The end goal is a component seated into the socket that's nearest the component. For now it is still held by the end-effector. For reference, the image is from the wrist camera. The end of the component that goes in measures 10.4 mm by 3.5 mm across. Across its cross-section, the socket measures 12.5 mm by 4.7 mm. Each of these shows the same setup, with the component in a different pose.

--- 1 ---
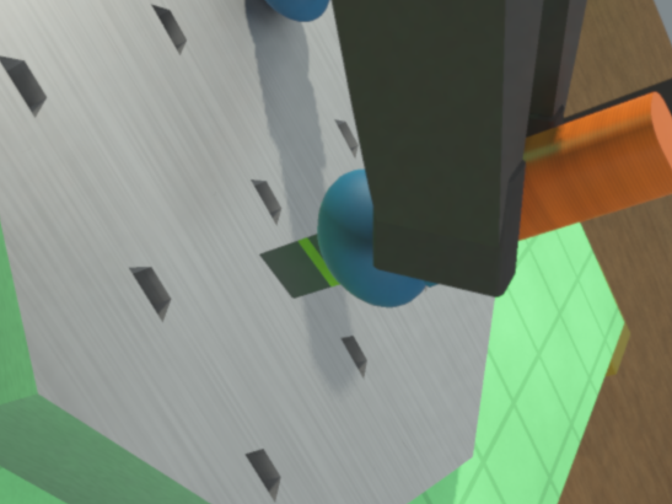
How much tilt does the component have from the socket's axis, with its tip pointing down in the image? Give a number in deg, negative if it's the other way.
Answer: 0
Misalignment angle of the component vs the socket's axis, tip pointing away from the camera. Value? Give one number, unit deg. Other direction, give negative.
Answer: 0
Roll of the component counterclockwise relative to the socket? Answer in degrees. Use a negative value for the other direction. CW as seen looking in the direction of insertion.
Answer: 10
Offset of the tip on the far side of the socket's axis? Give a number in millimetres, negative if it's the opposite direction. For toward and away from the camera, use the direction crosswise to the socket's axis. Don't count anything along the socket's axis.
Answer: 1
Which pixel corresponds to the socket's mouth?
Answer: (153, 289)
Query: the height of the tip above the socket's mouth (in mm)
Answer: 30 mm

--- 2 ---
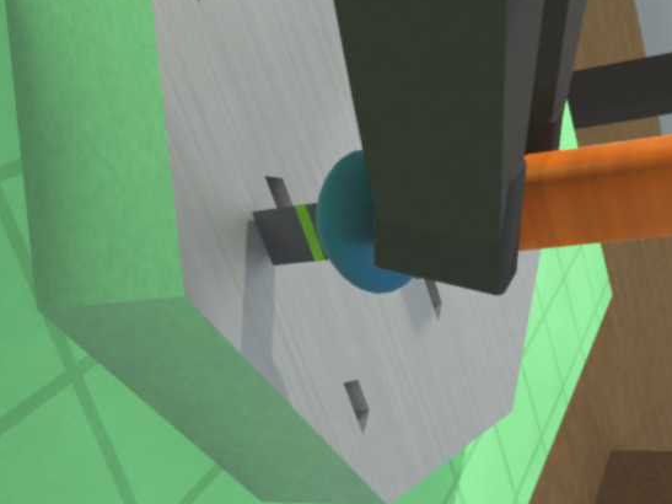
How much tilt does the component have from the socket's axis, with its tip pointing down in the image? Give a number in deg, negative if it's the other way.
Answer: 0
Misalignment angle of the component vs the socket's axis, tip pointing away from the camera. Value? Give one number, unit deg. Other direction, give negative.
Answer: 0
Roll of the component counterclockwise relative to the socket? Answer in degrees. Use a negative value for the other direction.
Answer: 0
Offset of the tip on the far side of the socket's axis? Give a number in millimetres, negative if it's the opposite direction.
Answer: -7
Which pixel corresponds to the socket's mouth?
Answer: (283, 201)
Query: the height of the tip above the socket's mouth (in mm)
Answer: 1 mm
